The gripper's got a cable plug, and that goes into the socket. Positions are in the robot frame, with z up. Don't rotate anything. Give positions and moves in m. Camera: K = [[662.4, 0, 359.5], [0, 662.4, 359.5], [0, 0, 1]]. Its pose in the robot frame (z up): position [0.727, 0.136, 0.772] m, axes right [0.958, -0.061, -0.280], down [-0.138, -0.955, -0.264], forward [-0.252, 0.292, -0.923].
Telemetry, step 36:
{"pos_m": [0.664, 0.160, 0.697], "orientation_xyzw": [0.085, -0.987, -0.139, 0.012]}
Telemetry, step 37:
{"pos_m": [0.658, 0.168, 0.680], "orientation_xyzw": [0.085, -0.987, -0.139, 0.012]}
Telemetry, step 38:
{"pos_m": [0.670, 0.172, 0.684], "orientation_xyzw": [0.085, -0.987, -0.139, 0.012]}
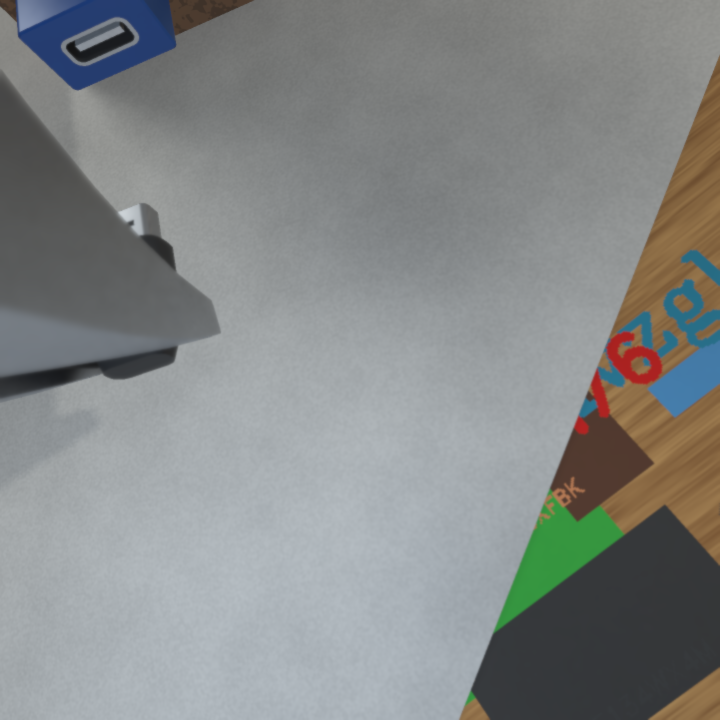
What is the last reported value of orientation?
[0.085, -0.987, -0.139, 0.012]

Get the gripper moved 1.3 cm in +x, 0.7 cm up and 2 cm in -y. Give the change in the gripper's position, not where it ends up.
[0.013, -0.020, 0.007]

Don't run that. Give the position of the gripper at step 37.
[0.658, 0.168, 0.680]
